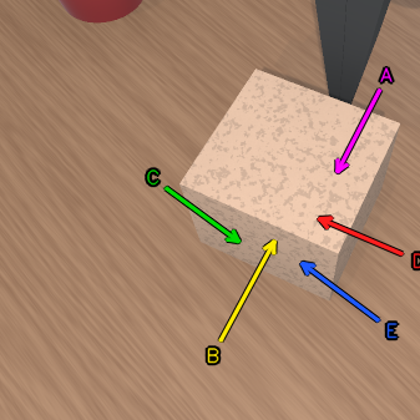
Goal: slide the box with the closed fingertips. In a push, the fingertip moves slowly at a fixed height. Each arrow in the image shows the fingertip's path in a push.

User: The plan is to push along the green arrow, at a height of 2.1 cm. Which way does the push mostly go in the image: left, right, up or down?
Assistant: right

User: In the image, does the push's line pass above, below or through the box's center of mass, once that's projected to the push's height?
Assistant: Below it

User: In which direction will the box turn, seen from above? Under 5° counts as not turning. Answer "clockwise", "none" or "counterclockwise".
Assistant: counterclockwise
